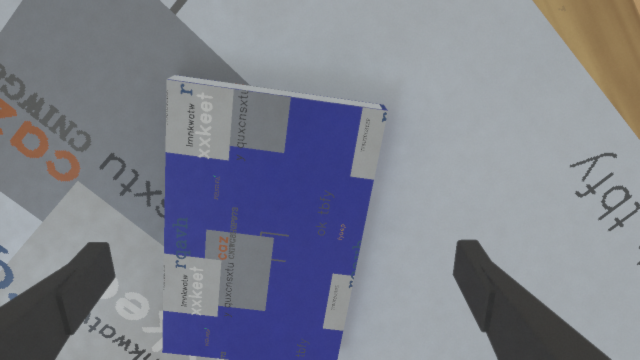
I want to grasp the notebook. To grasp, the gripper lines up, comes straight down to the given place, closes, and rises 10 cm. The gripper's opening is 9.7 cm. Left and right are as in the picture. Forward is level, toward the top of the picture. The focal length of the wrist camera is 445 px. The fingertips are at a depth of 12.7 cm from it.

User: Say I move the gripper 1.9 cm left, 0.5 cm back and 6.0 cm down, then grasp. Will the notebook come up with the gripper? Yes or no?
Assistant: No

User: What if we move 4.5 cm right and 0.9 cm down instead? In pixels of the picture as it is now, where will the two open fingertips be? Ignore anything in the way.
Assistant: (274, 243) and (592, 241)
